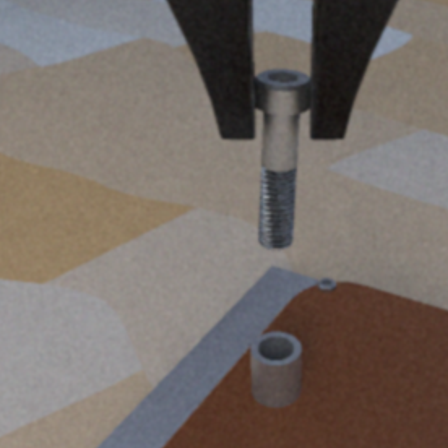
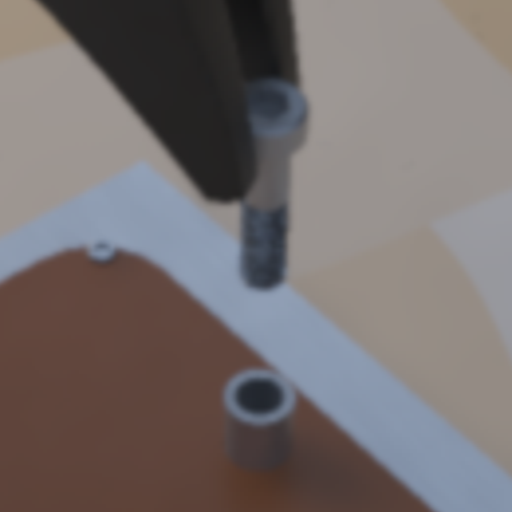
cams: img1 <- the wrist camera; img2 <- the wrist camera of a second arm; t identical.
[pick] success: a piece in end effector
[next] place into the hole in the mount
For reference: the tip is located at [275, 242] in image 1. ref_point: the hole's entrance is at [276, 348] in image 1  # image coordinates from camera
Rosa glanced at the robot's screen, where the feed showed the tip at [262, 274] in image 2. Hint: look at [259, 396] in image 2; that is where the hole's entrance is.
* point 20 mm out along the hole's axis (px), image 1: [275, 253]
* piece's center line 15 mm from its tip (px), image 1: [279, 161]
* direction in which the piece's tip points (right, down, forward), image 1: [-0.04, 0.93, 0.38]
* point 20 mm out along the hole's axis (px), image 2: [262, 287]
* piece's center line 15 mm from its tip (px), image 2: [265, 190]
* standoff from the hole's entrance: 22.3 mm
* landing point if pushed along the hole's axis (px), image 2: [259, 396]
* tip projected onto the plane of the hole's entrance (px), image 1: [275, 348]

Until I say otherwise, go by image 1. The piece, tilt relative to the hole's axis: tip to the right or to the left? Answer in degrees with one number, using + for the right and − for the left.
-2.6

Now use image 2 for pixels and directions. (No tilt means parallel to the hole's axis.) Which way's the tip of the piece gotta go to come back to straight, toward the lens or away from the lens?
Toward

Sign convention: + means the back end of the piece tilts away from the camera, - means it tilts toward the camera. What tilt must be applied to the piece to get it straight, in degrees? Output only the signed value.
+2.9
